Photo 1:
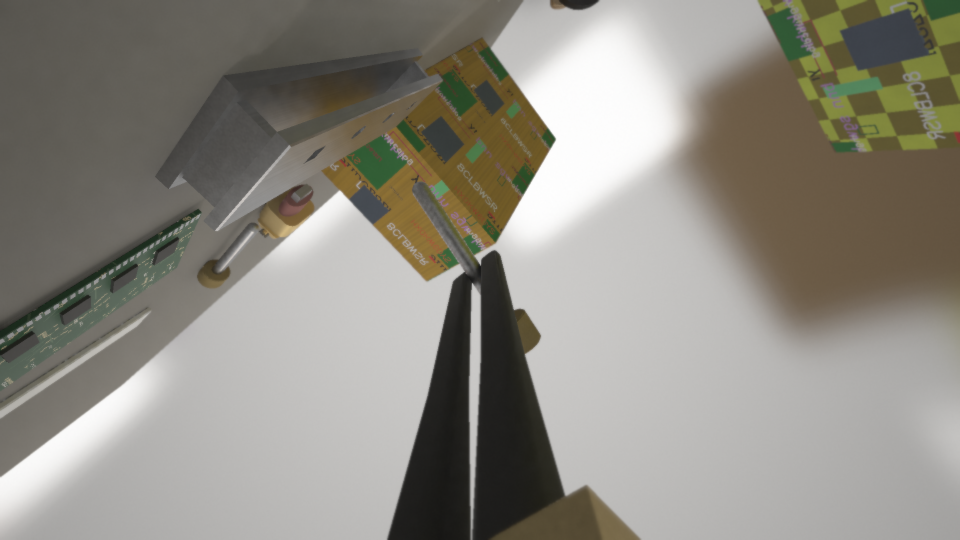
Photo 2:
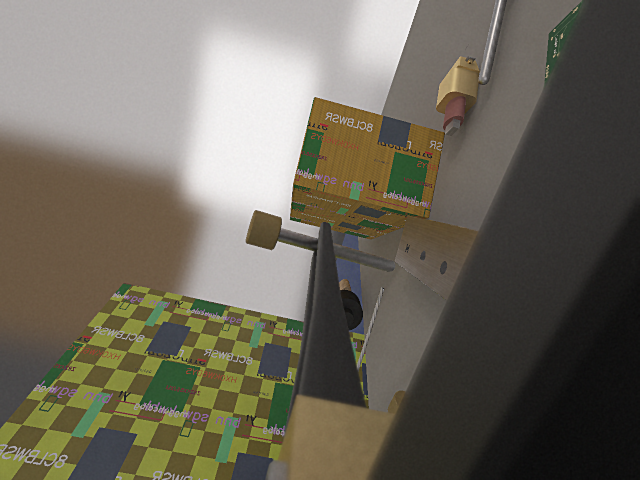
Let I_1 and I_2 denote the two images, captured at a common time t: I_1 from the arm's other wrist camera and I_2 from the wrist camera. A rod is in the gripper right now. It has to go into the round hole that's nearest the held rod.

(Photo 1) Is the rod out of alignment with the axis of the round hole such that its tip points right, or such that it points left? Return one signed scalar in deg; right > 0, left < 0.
8
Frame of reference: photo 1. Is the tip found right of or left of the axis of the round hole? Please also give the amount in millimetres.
3.0 mm right
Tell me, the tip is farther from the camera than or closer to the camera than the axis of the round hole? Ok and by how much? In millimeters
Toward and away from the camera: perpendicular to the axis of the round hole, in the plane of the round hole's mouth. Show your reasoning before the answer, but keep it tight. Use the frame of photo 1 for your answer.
Photo 1: tip at [416, 182], round hole at [358, 132]
Photo 2: tip at [394, 267], round hole at [443, 267]
Let g be the gap along the axis, d the offset away from photo 1's camera, and s the offset to the right in photo 1
s ≈ 3.0 mm
In photo 1 it looks 22.2 mm out along the axis: 0.99 g + 0.13 d = 22.2
In photo 2 it looks 4.8 mm across the axis (down is positive): -0.56 d + 0.83 s = 4.8
Solving: g = 23.0 mm, d = -4.1 mm
Answer: 4.1 mm closer
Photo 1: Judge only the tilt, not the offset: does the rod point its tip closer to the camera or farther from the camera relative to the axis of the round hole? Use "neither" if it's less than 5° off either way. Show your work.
If it were straight, the rod would be seen about 92° from end-on
It's seen about 85° from end-on
Its rear end leans 92 - 85 = 7° closer to the camera, so its tip points farther from the camera
Answer: Farther
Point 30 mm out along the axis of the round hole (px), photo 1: [423, 205]
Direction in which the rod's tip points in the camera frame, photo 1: [-0.55, -0.83, -0.15]
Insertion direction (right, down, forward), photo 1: [-0.64, -0.72, -0.27]
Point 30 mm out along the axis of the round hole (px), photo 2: [380, 252]
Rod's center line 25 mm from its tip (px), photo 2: [343, 252]
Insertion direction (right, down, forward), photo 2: [0.97, 0.23, 0.08]
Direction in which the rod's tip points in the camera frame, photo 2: [0.93, 0.27, 0.26]
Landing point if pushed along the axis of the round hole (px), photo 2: [442, 278]
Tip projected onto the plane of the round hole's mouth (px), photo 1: [364, 124]
